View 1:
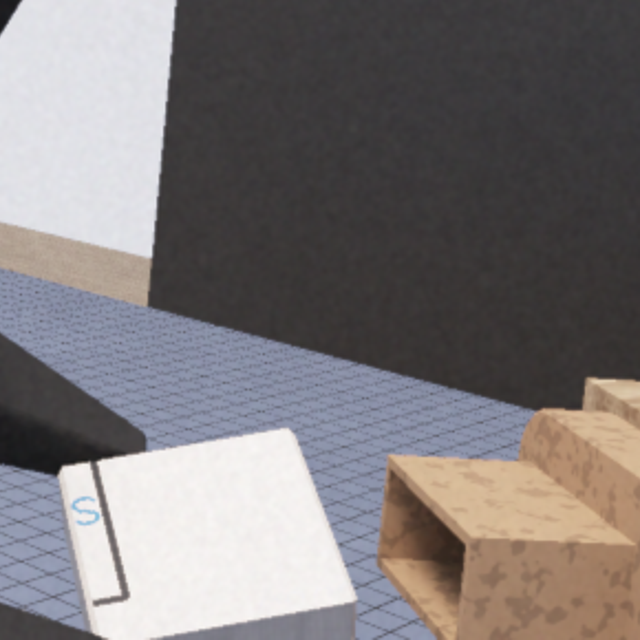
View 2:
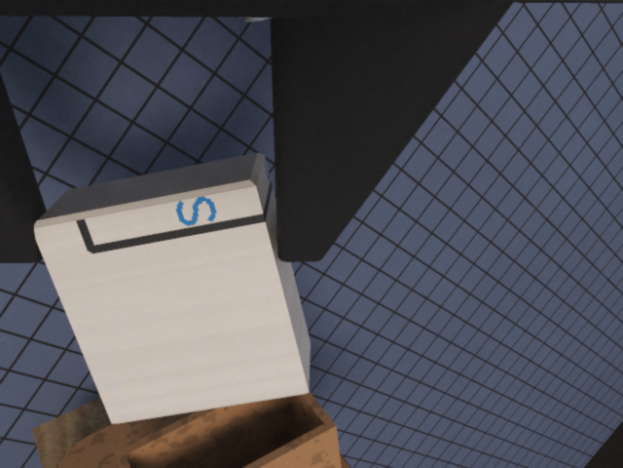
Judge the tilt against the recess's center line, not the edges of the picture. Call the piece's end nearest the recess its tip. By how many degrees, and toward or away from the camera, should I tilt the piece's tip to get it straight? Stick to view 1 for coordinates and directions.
5 degrees, away from the camera.
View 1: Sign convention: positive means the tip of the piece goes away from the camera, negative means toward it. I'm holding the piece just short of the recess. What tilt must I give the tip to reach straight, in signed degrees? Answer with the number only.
5
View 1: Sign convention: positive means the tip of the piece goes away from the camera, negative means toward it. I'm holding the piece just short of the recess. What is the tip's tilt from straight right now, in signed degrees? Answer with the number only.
-5
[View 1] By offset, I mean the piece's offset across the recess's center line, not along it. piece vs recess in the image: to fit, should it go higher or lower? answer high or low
low
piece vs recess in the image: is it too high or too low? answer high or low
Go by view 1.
high
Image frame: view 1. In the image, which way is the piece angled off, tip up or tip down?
Tip up
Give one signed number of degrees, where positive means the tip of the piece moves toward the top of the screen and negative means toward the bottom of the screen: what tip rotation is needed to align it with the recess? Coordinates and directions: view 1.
-12
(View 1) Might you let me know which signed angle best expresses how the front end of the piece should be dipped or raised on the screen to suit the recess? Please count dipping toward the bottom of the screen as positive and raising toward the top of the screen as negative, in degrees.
+12°
